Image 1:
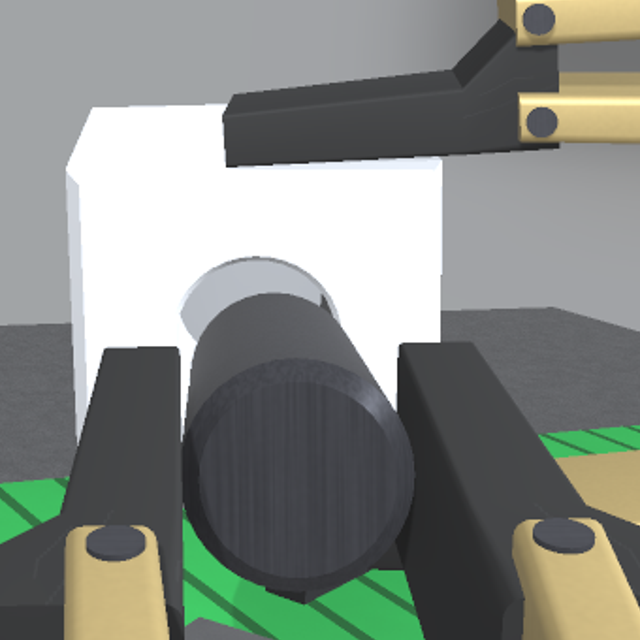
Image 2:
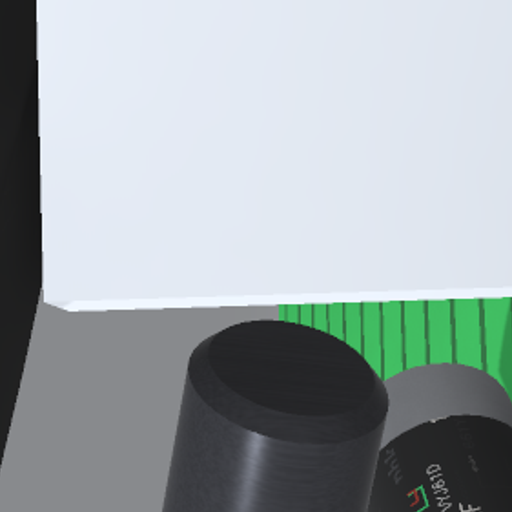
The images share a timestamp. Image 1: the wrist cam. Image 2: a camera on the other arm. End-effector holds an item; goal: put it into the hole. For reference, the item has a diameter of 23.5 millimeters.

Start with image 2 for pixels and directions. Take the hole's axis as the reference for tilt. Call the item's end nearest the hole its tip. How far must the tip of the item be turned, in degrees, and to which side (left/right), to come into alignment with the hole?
10 degrees, left
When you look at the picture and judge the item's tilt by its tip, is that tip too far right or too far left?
The tip is too far right.
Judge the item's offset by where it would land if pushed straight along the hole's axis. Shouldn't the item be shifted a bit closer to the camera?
No
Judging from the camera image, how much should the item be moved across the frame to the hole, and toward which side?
1.6 mm toward the right
